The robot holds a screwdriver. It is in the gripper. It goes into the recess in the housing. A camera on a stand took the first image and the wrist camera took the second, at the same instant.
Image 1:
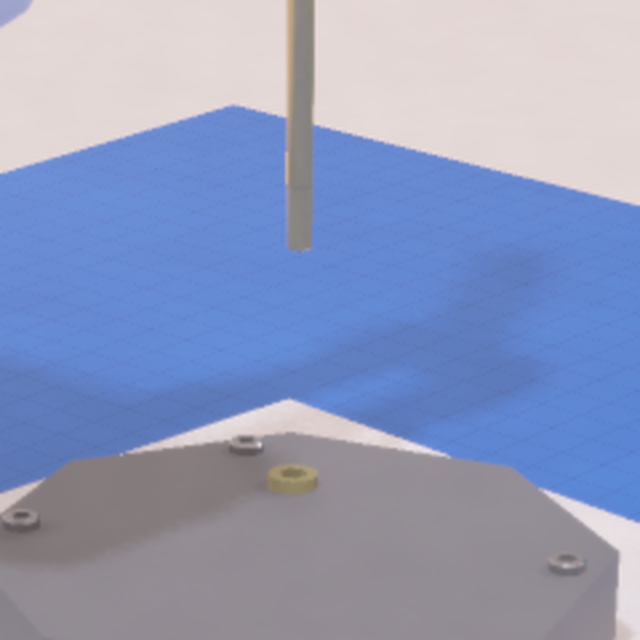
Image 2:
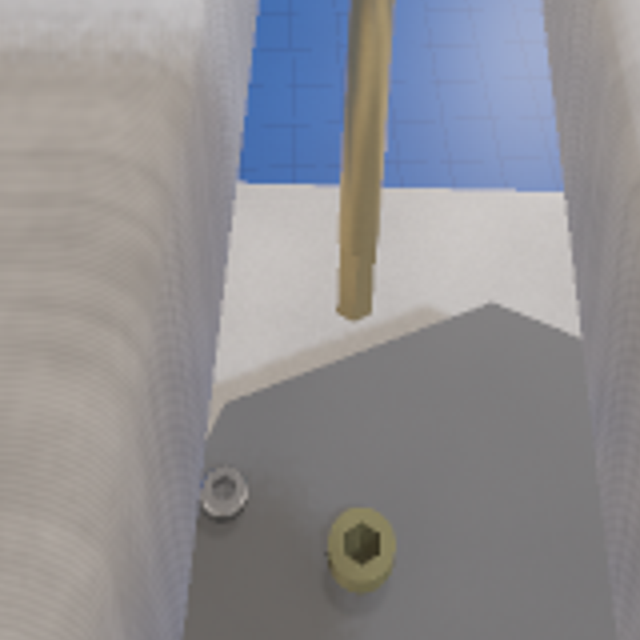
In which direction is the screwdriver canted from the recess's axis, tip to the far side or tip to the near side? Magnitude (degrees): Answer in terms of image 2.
Far side, 0.1°
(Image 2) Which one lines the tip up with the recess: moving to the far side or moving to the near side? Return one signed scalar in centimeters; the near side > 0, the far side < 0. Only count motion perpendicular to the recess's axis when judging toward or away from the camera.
0.31
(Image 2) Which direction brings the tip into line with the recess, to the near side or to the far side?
Near side
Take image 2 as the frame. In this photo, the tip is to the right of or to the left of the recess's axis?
Left
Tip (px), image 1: (299, 248)
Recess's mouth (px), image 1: (292, 473)
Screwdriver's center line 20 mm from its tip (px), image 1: (300, 117)
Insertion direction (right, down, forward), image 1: [-0.02, 0.90, 0.43]
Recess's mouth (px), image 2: (361, 543)
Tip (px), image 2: (354, 305)
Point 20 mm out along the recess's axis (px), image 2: (372, 428)
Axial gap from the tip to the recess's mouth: 3.42 cm
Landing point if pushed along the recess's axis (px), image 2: (338, 510)
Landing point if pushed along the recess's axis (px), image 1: (296, 463)
